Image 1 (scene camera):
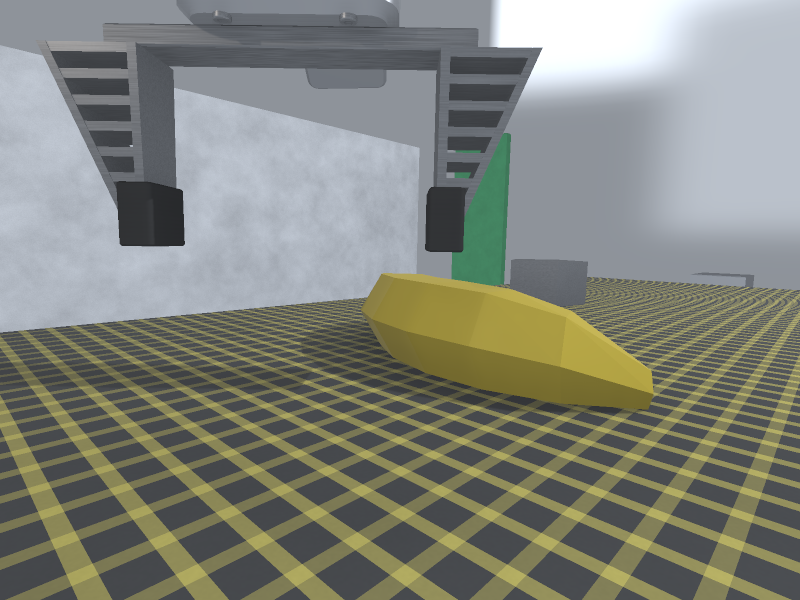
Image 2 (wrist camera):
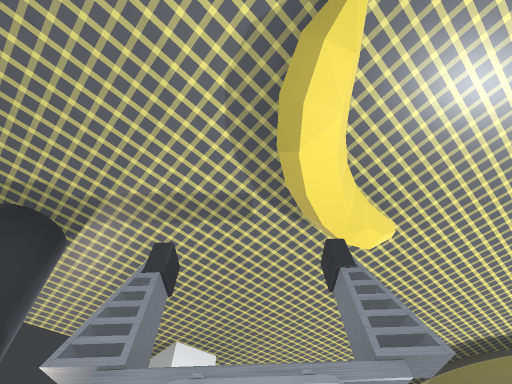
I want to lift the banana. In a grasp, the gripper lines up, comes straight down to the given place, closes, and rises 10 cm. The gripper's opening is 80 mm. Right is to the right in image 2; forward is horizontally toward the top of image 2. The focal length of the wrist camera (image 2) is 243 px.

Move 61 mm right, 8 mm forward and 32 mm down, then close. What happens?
It's held firmly, and lifts cleanly.

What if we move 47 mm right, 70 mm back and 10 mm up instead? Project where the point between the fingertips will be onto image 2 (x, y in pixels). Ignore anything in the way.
(321, 333)

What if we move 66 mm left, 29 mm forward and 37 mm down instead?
(140, 175)
